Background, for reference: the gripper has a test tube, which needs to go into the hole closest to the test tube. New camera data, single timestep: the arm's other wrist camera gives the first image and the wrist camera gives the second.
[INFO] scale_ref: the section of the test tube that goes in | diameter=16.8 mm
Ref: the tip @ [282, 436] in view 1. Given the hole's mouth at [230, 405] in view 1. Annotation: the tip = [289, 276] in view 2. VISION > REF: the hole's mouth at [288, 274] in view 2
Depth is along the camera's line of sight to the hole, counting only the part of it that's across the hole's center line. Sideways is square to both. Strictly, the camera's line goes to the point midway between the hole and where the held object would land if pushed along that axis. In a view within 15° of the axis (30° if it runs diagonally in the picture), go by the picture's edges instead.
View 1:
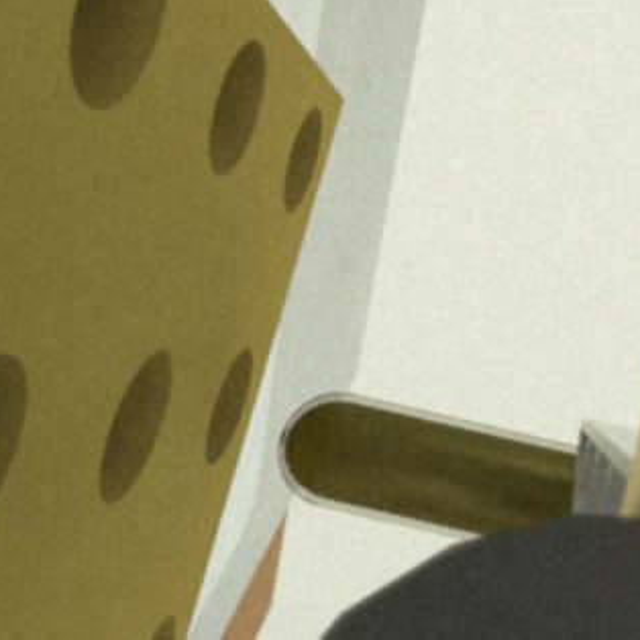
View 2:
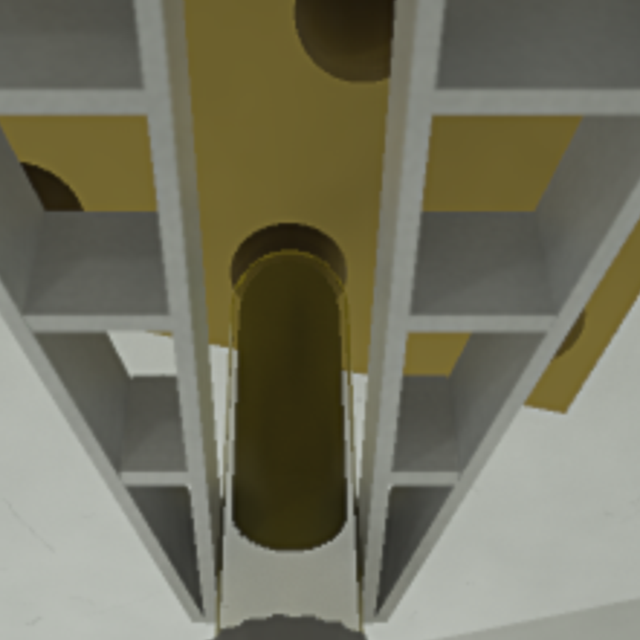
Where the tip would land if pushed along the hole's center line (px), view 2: [289, 230]
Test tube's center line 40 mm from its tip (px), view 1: [537, 495]
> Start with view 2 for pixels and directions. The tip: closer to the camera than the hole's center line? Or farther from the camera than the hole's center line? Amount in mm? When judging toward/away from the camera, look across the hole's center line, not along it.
Closer, 7.8 mm
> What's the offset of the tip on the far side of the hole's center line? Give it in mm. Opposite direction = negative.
-7.8
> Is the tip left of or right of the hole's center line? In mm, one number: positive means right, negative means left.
0.1
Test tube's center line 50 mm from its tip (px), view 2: [289, 540]
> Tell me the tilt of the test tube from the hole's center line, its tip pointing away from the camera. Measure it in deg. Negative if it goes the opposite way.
0.0
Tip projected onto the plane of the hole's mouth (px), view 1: [212, 420]
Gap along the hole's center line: 10.9 mm
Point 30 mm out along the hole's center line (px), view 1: [413, 448]
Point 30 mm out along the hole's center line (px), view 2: [288, 408]
